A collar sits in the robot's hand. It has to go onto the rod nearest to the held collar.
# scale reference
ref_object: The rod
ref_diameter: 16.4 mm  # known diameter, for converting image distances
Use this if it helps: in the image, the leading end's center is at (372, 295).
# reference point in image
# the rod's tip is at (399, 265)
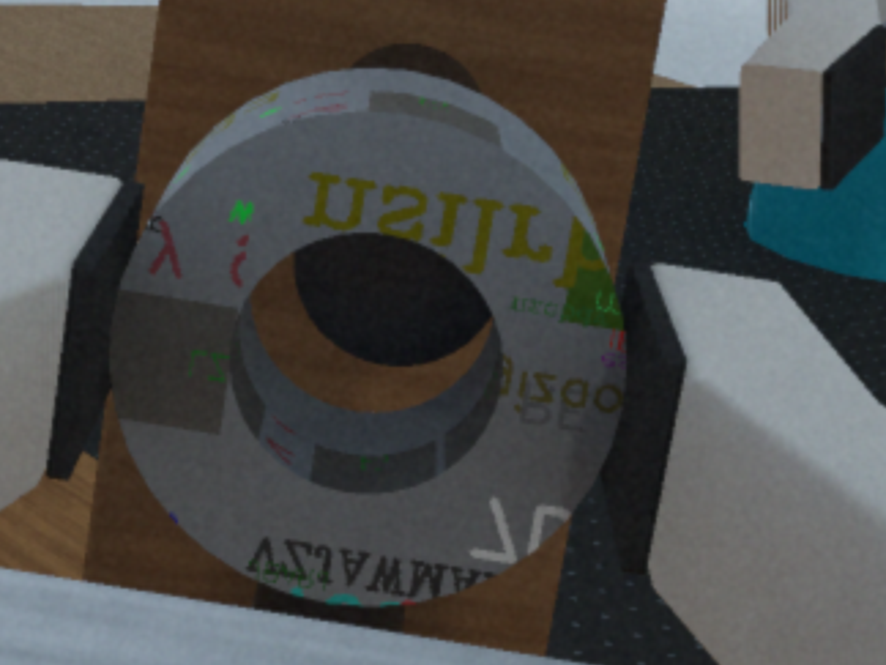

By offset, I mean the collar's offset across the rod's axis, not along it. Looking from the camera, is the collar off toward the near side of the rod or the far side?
Far side
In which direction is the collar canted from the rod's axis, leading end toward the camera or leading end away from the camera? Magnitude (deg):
0°
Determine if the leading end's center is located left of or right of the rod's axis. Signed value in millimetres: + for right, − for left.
-2
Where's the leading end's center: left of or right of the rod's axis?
left
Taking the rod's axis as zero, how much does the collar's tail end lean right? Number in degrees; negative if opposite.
0
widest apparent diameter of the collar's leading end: 463 px
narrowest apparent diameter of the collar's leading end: 442 px
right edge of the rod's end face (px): (505, 273)
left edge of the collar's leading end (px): (142, 277)
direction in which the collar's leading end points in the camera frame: [0.06, -0.20, 0.98]
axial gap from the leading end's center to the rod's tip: 2 mm
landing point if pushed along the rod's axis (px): (373, 288)
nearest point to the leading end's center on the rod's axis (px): (399, 272)
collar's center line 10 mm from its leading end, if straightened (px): (368, 335)
